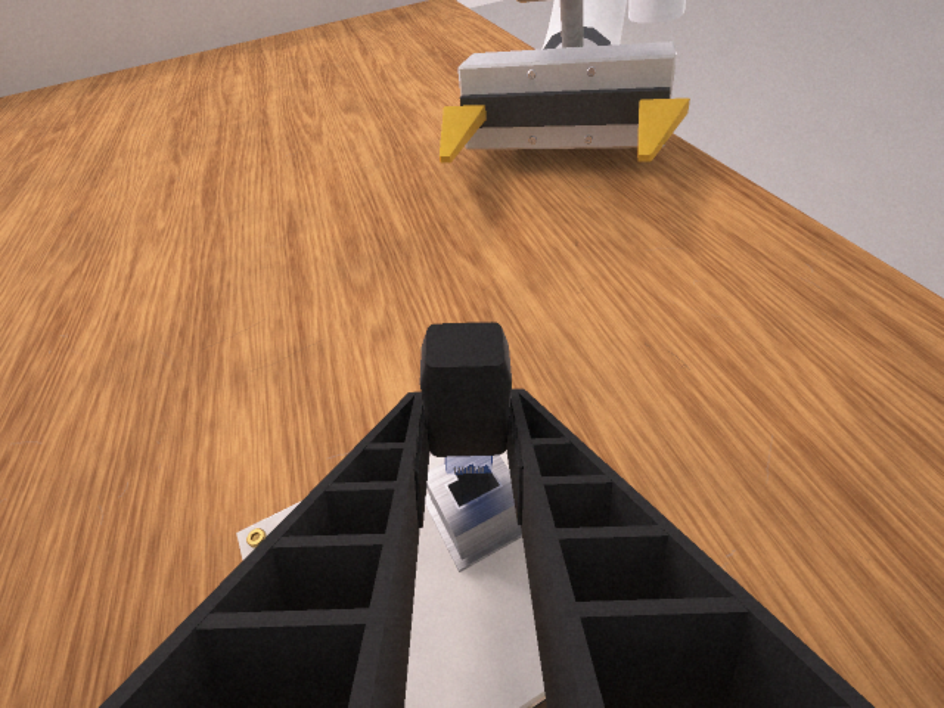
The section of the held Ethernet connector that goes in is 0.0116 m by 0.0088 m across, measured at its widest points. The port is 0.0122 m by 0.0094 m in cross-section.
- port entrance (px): [473, 485]
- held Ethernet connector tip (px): [468, 462]
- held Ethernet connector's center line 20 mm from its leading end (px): [467, 420]
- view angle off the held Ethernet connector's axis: 27°
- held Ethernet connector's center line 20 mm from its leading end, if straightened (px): [460, 419]
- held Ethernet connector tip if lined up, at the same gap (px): [470, 471]
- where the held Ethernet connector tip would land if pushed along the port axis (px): [471, 476]
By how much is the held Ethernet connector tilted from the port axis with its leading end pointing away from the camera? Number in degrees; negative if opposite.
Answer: 2
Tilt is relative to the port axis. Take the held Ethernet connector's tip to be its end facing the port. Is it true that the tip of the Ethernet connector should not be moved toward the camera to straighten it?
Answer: No
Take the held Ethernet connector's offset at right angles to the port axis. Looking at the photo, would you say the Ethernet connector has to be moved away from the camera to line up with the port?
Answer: No
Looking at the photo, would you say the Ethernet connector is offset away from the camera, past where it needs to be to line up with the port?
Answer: Yes
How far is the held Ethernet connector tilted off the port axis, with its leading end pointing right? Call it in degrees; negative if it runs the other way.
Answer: -4
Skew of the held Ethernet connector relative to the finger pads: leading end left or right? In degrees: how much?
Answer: 0°
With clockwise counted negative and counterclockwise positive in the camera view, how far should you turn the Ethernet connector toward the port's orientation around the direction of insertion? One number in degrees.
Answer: +26°
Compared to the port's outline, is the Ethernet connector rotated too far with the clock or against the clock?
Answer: with
